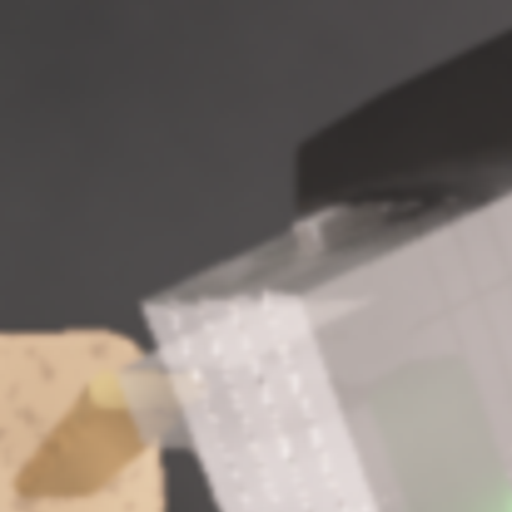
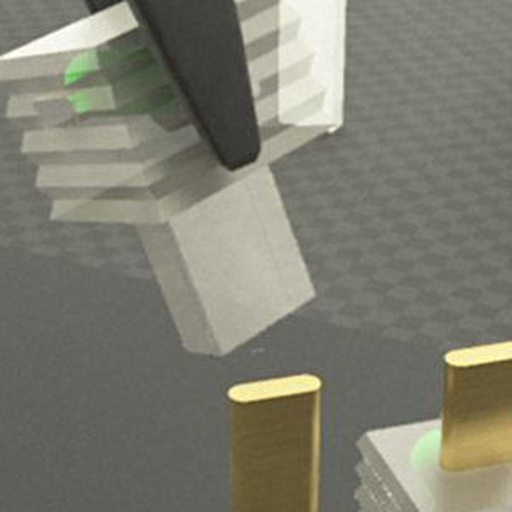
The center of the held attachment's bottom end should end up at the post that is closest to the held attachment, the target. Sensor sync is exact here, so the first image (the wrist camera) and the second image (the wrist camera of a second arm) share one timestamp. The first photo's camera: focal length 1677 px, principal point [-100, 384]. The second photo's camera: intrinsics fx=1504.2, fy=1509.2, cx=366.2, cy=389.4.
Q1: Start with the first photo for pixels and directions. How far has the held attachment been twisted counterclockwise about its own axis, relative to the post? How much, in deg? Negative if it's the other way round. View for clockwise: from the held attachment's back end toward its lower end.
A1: 23
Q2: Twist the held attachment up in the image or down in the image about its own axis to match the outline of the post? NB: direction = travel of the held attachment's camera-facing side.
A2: Up
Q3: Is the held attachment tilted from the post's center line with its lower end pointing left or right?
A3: Left
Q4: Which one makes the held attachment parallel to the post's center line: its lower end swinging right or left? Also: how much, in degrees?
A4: Right, 17°
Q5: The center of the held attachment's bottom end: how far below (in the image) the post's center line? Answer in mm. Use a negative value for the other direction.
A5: 1
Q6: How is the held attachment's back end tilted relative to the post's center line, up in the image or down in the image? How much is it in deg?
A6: Down, 12°
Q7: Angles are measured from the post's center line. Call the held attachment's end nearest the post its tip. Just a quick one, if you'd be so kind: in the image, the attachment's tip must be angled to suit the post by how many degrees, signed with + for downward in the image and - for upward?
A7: +12°
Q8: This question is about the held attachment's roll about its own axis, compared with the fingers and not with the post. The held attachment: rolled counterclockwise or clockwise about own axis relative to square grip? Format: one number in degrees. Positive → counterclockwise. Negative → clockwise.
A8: 23
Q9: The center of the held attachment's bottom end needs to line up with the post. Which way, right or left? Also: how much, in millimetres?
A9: Left, 3 mm
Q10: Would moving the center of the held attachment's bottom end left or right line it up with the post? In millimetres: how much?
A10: Left, 3 mm
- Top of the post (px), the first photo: [148, 388]
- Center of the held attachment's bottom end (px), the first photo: [197, 376]
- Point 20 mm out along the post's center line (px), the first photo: [186, 348]
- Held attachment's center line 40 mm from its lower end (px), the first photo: [419, 374]
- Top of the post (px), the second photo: [274, 388]
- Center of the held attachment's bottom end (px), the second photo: [251, 324]
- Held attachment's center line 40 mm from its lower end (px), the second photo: [154, 73]
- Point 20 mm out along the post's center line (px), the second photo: [275, 272]
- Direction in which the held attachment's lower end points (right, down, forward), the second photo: [0.31, 0.87, 0.39]
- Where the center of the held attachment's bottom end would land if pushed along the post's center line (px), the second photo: [252, 387]
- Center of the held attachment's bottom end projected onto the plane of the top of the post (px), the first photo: [175, 396]
